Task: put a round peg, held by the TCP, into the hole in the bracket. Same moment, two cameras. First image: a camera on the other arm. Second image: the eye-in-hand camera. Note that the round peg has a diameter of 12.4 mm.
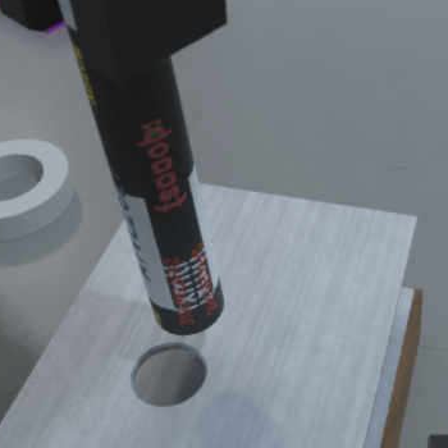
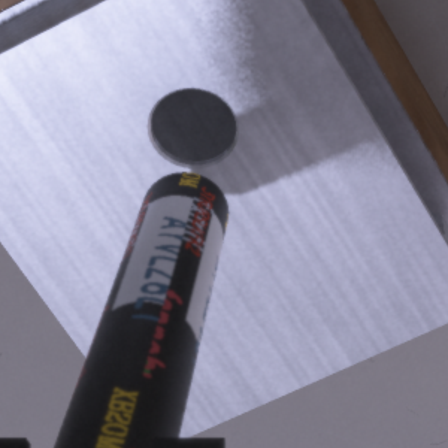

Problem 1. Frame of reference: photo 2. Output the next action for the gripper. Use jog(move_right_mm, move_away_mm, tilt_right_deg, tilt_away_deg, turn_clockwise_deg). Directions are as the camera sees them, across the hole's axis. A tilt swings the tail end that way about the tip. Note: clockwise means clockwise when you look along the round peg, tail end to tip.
jog(-1.8, -6.6, 2, 4, 0)
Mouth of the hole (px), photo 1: [168, 373]
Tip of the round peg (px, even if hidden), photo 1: [190, 310]
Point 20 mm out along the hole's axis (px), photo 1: [153, 297]
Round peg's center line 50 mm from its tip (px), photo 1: [132, 90]
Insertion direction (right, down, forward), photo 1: [0.05, 0.81, 0.58]
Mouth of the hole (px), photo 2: [193, 128]
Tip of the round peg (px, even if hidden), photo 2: [187, 206]
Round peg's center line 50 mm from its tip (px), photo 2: [121, 430]
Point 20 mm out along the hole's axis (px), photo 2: [175, 200]
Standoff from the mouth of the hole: 10.6 mm
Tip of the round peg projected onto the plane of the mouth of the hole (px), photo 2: [195, 168]
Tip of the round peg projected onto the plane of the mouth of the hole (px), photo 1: [197, 349]
